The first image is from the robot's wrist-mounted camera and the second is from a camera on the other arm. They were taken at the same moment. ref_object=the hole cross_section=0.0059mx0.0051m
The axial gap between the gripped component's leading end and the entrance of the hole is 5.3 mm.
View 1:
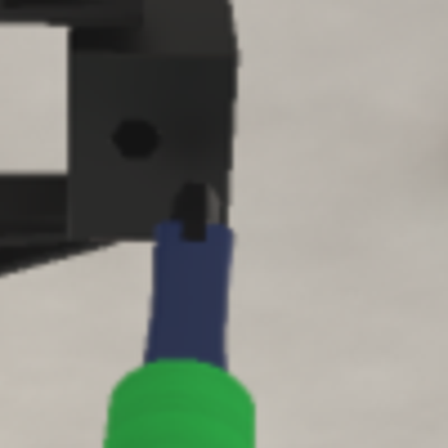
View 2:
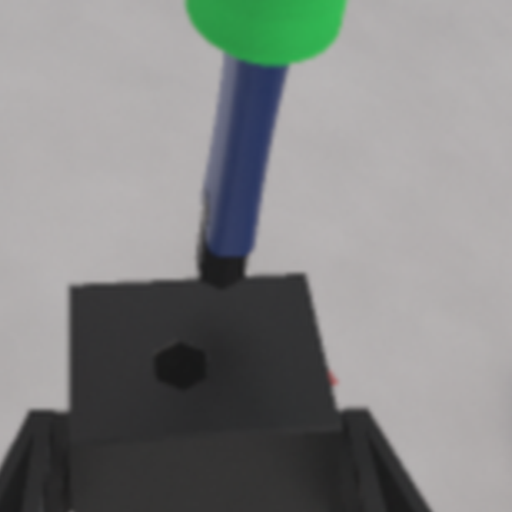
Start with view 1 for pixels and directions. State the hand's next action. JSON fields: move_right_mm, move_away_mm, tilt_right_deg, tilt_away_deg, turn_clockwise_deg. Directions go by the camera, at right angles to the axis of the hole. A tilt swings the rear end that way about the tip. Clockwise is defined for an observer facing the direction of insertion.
{"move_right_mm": -6.5, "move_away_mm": -4.8, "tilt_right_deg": 5, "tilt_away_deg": -3, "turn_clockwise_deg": 1}
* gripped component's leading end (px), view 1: (196,197)
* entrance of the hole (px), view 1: (136,139)
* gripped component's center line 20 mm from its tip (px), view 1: (188,315)
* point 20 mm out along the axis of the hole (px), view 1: (137,239)
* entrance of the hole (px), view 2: (181,364)
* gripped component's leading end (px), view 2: (219,270)
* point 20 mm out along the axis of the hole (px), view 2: (184,215)
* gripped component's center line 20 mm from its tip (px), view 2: (243,127)
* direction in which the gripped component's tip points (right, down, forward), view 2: [-0.08, 0.77, 0.64]
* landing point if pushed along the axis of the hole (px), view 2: (217,306)
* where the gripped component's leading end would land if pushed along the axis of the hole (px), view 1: (194,172)
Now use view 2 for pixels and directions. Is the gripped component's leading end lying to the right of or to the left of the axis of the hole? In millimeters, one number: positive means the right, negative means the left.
3.4
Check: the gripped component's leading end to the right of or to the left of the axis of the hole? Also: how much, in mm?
3.4 mm right
